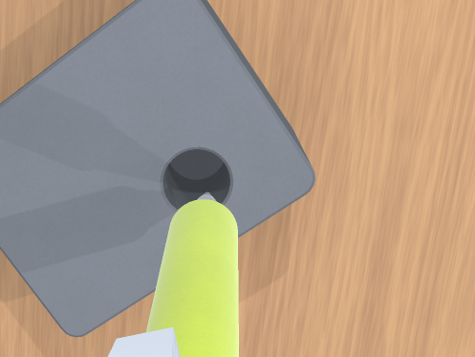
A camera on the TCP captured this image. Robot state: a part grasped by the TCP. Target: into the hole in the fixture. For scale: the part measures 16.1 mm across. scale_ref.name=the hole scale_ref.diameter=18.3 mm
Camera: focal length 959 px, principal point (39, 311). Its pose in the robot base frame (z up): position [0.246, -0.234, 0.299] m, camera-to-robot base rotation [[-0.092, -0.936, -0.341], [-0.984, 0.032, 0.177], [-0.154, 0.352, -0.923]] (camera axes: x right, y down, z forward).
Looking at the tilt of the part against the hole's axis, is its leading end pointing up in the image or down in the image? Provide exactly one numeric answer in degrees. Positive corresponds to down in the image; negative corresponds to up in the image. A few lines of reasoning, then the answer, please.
Leading end at (207, 194)
50 mm back along its center line: (201, 250)
If it were straight, that would be at (208, 248)
The difference has a component of 2.2 px down in the image
At about 4.31 px/mm, that's 2.2 / 4.31 = 0.5 mm
Its back end leans asin(0.5 / 50) = 1° that way, so its leading end points up in the image
So: -1

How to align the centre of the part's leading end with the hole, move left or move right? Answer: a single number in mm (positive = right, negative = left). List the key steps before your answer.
Leading end at (207, 194), hole at (196, 183)
Gap along the axis ≈ 3.6 mm
Pushed straight in, it lands at (207, 191)
Its miss has a component of 11.3 px right
Scale that way ≈ 3.7 px/mm
Offset = 11.3 / 3.7 = 3.1 mm
So: -3.1

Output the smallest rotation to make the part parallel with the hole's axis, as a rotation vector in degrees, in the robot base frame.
[2, 0, 0]

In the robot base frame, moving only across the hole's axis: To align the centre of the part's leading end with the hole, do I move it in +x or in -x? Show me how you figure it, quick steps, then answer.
Move right ≈ -3.1 mm, along [-0.09, -1.00, 0.00]
Move down in the image ≈ -2.3 mm, along [-1.00, 0.09, 0.00]
x: -3.1 × -0.09 + -2.3 × -1.0 = 2.6 mm
So: +x

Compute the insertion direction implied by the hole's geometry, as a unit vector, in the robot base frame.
[0.00, 0.00, -1.00]

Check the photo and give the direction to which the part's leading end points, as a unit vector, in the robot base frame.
[0.01, -0.03, -1.00]

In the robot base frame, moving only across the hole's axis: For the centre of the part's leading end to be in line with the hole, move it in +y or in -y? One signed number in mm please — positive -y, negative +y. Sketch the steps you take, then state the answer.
Move right ≈ -3.1 mm, along [-0.09, -1.00, 0.00]
Move down in the image ≈ -2.3 mm, along [-1.00, 0.09, 0.00]
y: -3.1 × -1.0 + -2.3 × 0.09 = 2.9 mm
So: -2.9

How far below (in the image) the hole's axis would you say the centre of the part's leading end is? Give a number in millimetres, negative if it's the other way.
2.3

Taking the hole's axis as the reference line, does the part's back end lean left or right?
Left

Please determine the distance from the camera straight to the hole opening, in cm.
26.8 cm

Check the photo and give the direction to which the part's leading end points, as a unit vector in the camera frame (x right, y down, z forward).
[0.19, -0.36, 0.91]

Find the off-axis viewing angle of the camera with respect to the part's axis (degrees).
14°
